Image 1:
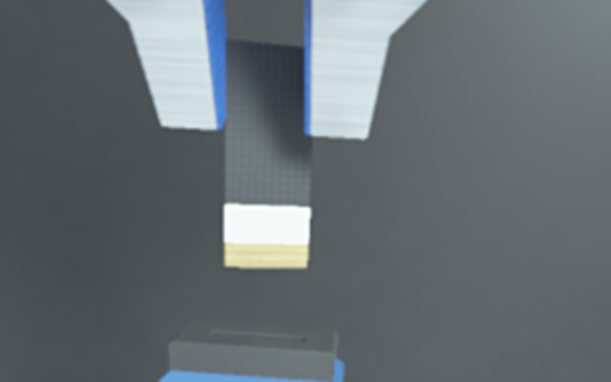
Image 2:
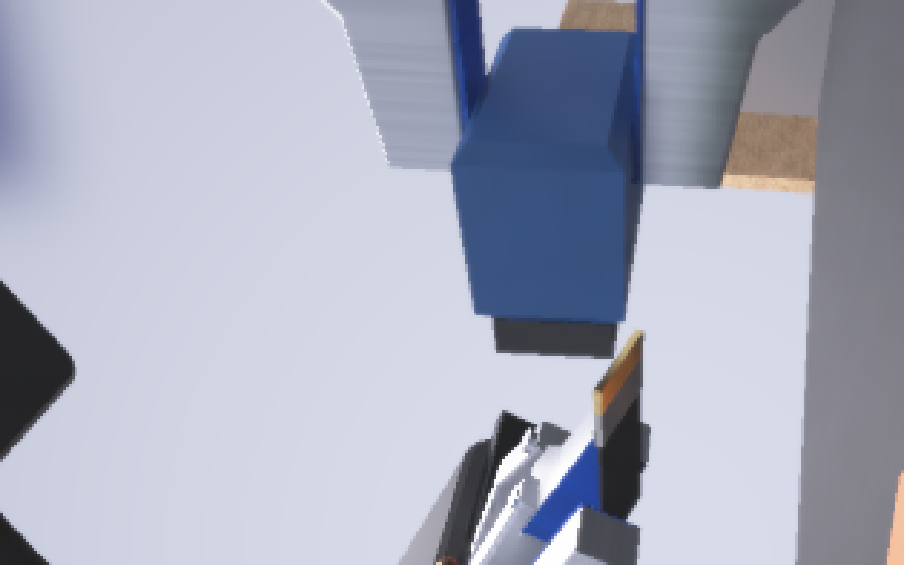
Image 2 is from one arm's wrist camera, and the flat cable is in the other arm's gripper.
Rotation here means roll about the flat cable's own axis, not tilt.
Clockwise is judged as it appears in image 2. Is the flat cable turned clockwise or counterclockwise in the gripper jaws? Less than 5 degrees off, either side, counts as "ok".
clockwise
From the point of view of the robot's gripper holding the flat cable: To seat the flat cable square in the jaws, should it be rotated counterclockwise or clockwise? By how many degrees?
clockwise, 19 degrees
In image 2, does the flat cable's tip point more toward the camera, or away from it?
toward
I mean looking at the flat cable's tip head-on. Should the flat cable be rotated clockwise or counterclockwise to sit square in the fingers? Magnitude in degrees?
counterclockwise, 19 degrees
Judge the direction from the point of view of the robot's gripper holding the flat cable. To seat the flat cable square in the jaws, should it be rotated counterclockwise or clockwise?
clockwise
